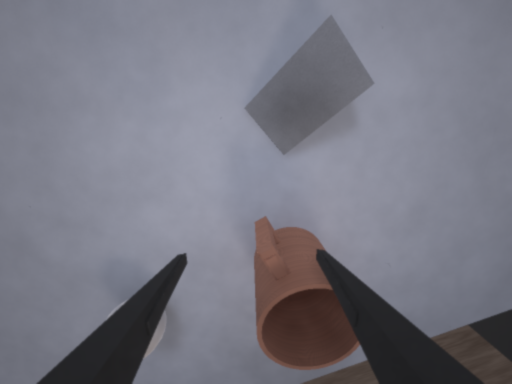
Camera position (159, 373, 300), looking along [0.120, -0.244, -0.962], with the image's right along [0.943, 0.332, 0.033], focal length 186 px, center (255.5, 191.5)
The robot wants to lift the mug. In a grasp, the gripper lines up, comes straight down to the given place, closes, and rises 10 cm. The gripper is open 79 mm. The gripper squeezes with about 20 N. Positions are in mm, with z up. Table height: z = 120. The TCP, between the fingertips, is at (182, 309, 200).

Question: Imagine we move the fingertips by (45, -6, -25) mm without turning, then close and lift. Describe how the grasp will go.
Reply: It's held firmly, and lifts cleanly.
